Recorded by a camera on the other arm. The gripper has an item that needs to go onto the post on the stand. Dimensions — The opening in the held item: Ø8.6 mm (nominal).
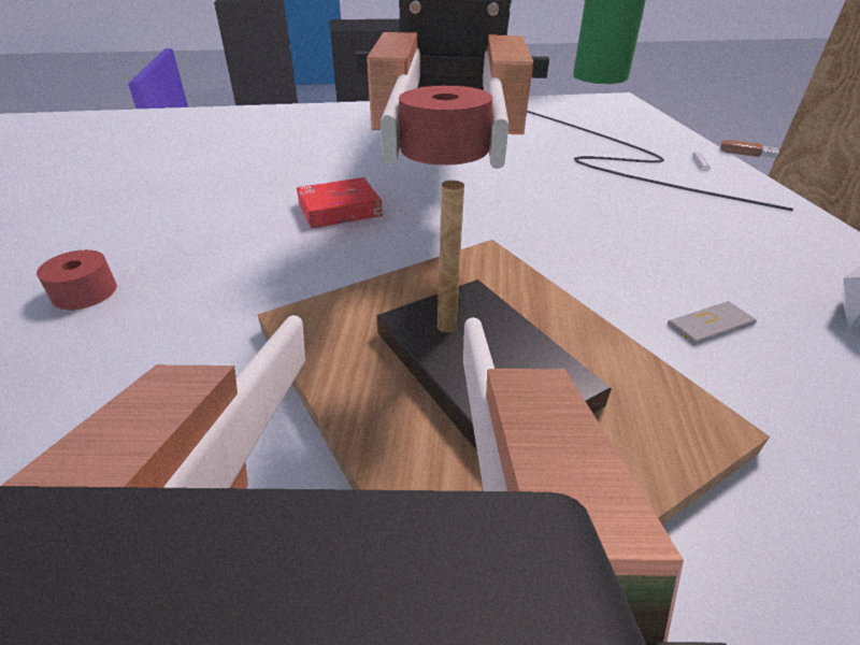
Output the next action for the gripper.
Move the item 3.2 mm right and 4.4 mm closer to the camera. Then push it straight on.
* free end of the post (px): (453, 184)
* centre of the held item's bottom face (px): (444, 149)
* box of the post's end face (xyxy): [441, 179, 464, 189]
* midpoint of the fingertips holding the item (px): (443, 142)
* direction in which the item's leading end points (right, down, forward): [0.01, 0.80, 0.60]
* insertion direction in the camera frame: [-0.01, 0.78, 0.63]
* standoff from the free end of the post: 10.2 mm
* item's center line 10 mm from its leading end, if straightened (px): (445, 118)
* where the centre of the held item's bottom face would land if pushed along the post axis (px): (443, 179)
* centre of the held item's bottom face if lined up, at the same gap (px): (454, 155)
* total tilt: 2°
